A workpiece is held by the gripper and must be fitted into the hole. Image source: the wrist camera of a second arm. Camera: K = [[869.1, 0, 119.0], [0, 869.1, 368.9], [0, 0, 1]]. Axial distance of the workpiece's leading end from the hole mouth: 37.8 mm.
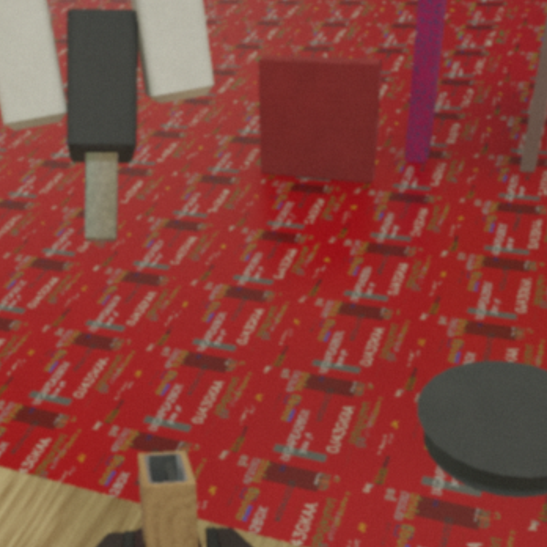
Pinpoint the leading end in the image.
(100, 241)
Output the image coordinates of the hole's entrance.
(165, 468)
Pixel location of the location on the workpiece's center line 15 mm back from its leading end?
(101, 135)
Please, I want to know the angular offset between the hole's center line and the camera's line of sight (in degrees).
70
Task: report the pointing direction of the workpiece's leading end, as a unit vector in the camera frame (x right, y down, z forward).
[-0.01, 0.99, 0.11]
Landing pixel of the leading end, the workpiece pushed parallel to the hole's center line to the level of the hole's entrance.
(116, 486)
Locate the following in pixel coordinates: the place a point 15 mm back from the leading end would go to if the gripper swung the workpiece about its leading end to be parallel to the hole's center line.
(94, 134)
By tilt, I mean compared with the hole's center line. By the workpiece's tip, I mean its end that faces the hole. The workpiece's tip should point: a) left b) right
b
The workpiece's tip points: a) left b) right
a
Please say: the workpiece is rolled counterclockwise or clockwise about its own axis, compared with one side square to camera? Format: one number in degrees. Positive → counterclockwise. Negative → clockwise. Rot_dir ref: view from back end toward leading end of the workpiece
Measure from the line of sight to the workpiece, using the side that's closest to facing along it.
0
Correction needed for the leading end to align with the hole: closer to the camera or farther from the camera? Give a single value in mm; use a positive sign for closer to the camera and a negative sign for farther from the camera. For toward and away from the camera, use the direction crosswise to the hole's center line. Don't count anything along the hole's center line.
-7.0
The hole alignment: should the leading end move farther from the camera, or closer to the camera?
Farther
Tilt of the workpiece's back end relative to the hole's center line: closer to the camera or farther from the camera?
Farther
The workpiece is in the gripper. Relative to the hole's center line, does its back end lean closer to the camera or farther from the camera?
Farther
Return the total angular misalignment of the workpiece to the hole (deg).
8
